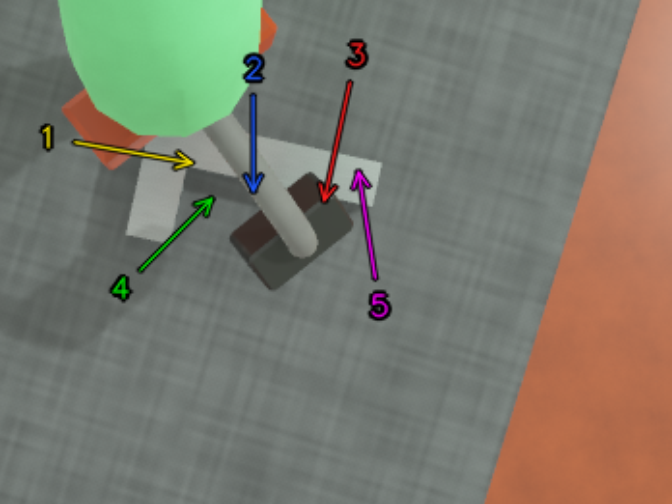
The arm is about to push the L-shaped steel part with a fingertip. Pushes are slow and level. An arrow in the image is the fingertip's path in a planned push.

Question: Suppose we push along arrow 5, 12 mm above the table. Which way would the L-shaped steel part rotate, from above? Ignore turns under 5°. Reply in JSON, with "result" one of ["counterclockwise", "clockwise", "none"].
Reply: {"result": "counterclockwise"}
